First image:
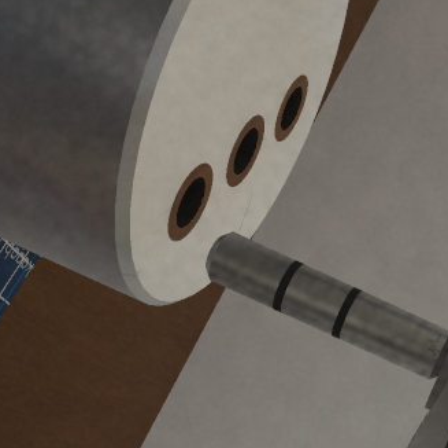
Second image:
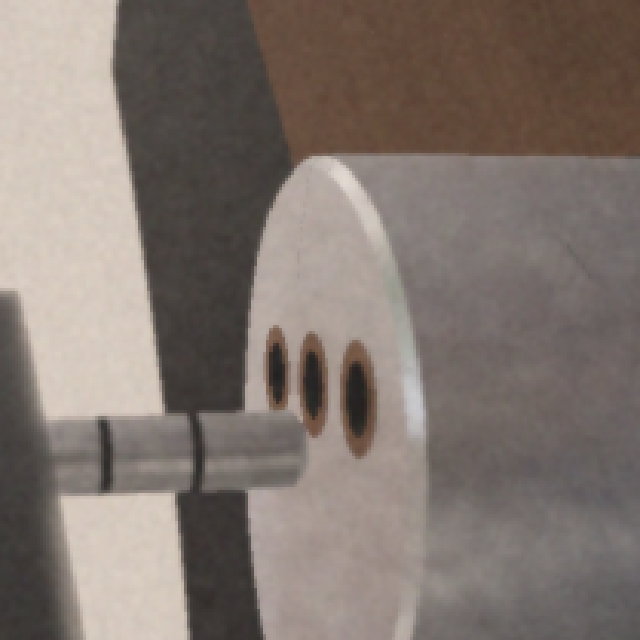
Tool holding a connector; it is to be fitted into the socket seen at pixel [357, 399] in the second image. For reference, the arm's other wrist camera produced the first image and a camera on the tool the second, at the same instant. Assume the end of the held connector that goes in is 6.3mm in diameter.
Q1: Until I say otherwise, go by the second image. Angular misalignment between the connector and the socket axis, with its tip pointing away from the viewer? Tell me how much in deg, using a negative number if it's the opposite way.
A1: 0
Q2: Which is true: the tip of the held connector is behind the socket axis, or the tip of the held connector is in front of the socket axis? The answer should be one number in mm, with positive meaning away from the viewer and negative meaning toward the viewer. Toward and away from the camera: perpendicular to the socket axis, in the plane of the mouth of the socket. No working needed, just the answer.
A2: -9.2
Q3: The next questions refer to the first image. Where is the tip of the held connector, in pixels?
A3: (215, 253)
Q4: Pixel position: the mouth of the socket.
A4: (190, 202)
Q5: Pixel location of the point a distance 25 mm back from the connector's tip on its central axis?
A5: (408, 341)
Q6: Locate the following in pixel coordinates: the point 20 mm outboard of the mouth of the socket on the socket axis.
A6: (334, 268)
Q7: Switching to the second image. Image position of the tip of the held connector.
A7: (301, 448)
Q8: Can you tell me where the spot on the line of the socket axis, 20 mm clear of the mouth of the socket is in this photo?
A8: (146, 406)
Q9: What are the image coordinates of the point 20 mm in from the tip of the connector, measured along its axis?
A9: (66, 457)
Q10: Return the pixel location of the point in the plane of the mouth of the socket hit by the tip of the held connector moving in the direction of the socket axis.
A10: (392, 444)
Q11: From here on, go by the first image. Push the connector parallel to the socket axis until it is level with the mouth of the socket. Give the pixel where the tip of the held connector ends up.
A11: (150, 223)
